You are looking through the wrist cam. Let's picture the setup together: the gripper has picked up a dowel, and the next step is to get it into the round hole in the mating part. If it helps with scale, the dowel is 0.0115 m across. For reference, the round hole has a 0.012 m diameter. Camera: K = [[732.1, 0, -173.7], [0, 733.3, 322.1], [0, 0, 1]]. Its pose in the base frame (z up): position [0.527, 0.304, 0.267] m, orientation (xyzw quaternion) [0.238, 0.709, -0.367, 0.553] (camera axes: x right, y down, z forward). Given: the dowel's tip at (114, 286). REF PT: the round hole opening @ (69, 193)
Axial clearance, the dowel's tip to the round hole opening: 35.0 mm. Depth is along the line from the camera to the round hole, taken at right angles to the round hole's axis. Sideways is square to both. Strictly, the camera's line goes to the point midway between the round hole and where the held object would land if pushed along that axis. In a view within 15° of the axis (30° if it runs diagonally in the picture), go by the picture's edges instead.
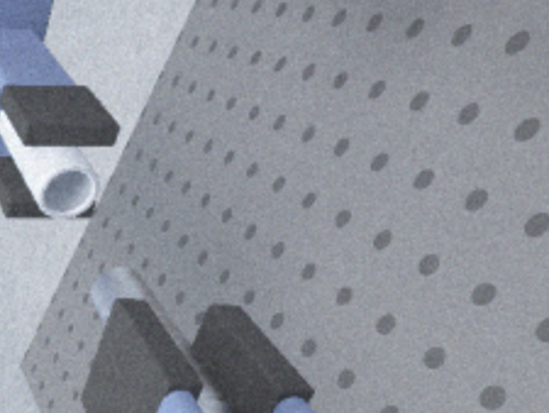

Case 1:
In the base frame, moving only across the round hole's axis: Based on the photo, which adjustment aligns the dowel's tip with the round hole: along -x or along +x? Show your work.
Move right ≈ 2.0 mm, along [-0.79, -0.08, -0.61]
Move to the far side ≈ -2.3 mm, along [0.61, -0.11, -0.78]
x: 2.0 × -0.79 + -2.3 × 0.61 = -3.0 mm
=> -x

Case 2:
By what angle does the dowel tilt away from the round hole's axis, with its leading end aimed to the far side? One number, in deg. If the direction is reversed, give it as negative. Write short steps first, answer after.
Leading end at (114, 286)
10 mm back along its center line: (130, 311)
If it were straight, that would be at (132, 315)
The difference has a component of 4.5 px to the near side
At about 3.35 px/mm, that's 4.5 / 3.35 = 1.3 mm
Its rear end leans asin(1.3 / 10) = 7° that way, so its leading end points to the far side
=> 7

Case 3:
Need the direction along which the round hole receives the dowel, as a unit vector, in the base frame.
[0.00, -0.99, 0.13]

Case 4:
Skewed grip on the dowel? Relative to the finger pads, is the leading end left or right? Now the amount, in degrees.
Hard to tell from this view: probably between 7 degrees left and 26 degrees right. I'd look again from closer, or from another side.
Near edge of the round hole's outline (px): (59, 176)
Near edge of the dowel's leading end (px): (106, 273)
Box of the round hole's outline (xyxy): [45, 172, 92, 213]
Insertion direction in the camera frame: [-0.06, -0.65, 0.76]
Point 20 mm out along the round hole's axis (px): (96, 237)
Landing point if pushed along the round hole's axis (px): (65, 203)
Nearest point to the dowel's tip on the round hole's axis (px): (119, 275)
